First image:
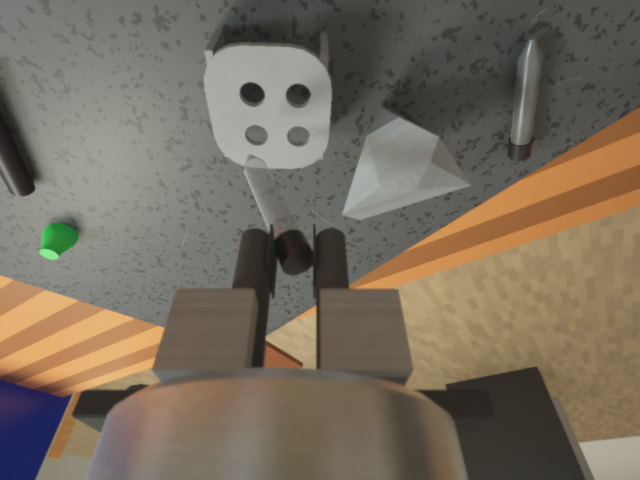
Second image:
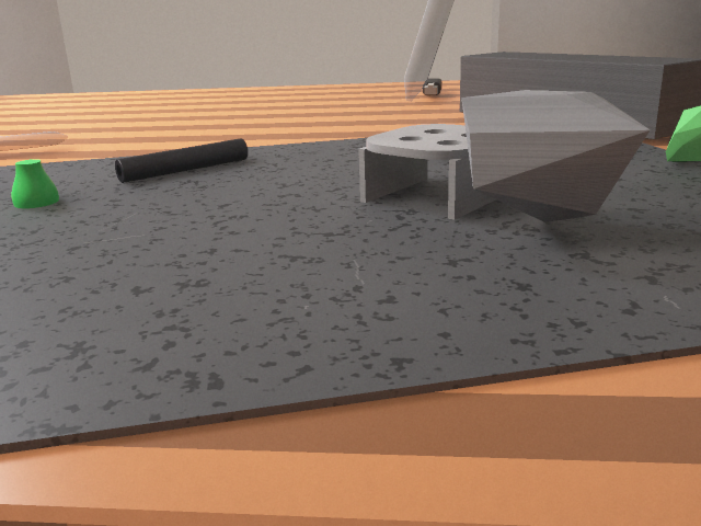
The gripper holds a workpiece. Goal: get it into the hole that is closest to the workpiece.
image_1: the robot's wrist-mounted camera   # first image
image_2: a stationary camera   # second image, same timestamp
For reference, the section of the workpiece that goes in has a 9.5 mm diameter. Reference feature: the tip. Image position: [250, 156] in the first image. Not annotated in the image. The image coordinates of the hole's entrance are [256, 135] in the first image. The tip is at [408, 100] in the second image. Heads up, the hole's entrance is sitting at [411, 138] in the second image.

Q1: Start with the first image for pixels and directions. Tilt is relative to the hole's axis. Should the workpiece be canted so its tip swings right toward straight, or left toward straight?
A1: Right

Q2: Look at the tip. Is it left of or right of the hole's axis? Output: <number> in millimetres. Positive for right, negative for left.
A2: -1.0

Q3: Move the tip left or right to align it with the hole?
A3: right

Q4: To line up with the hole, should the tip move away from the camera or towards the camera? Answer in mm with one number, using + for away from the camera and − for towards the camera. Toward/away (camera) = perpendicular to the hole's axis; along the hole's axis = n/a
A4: -0.5

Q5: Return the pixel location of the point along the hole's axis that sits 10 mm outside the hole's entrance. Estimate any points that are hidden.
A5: [254, 148]

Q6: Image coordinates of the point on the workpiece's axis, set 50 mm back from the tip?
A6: [287, 238]

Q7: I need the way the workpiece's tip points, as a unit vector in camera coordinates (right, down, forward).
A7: [-0.37, -0.70, 0.62]

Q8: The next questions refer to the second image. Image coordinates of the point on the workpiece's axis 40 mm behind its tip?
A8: [440, 3]

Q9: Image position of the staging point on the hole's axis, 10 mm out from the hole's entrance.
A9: [411, 114]

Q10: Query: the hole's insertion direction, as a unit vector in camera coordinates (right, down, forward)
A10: [0.04, 0.93, 0.36]

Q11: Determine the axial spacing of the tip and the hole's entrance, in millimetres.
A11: 16.0 mm

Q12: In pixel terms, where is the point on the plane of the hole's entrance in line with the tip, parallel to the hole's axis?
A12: [408, 138]

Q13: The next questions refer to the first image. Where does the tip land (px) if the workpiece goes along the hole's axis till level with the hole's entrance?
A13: [254, 135]
